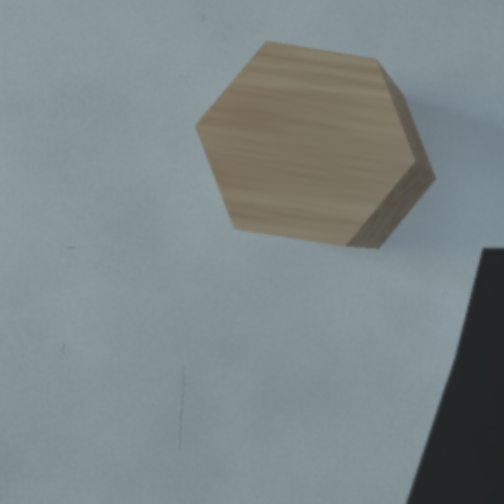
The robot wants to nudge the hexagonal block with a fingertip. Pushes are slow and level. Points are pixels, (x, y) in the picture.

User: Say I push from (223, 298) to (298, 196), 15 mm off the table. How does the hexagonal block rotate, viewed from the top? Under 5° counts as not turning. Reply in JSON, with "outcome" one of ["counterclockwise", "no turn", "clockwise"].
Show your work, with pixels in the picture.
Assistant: In the picture, it goes mostly up.
The center of mass is at (328, 155).
The push's line passes through the center of mass.
Pushing up, through the center of mass, slides it with almost no turn.
Answer: {"outcome": "no turn"}
